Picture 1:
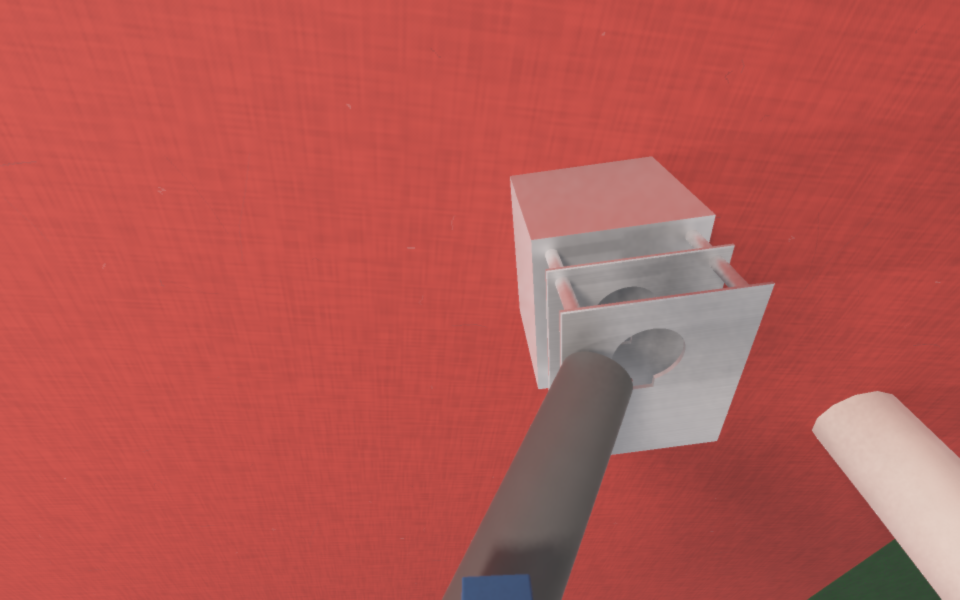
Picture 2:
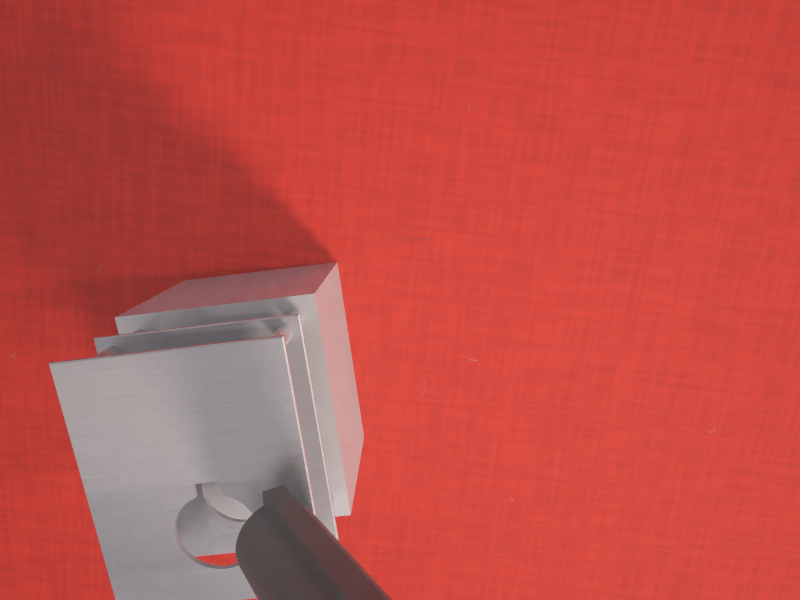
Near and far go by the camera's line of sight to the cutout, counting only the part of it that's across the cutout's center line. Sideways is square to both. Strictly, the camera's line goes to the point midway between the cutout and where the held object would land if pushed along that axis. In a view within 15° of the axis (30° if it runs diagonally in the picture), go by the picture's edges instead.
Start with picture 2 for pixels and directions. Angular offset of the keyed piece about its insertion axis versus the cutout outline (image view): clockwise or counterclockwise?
clockwise
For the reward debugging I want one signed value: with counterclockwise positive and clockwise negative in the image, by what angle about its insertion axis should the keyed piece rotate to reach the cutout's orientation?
6°
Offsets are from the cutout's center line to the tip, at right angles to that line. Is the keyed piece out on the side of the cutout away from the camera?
No
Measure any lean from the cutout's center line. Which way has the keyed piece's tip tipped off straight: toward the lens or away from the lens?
Away from the lens, by 19°.
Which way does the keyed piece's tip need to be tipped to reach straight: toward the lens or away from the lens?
Toward the lens, by 19°.
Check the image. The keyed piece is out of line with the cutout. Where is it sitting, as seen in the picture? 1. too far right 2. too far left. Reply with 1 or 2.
1
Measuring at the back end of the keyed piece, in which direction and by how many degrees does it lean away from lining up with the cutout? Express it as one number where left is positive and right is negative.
-27°
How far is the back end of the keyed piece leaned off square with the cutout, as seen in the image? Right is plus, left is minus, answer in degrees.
27°
